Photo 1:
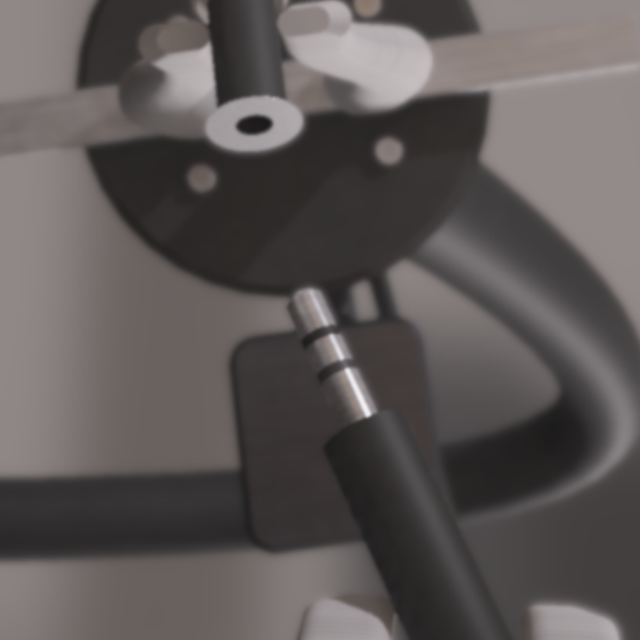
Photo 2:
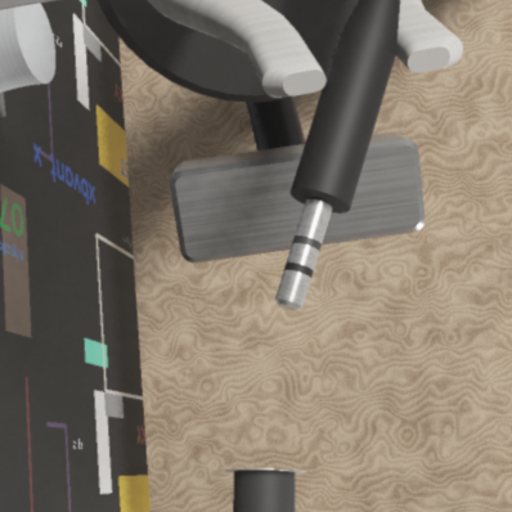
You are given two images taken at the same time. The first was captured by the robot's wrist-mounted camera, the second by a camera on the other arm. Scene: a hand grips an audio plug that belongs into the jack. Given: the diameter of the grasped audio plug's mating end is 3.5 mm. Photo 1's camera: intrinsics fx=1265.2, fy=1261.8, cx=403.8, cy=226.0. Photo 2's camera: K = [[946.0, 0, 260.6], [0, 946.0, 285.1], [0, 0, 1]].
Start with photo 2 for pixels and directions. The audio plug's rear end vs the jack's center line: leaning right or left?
Right

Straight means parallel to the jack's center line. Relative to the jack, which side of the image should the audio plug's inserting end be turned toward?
Right

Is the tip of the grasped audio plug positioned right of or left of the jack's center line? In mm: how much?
Right, 2.5 mm

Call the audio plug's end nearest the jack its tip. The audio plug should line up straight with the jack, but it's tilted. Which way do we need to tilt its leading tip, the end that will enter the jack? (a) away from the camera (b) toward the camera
b
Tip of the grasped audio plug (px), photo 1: (301, 295)
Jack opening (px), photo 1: (254, 124)
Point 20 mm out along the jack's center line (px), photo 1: (275, 307)
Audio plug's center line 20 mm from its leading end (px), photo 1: (393, 493)
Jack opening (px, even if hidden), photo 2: (264, 471)
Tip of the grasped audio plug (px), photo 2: (287, 307)
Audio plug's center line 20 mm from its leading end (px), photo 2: (333, 156)
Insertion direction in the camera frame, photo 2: [-0.02, 0.97, -0.24]
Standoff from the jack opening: 19.6 mm
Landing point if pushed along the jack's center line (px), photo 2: (285, 472)
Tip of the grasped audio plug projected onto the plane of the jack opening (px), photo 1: (278, 116)
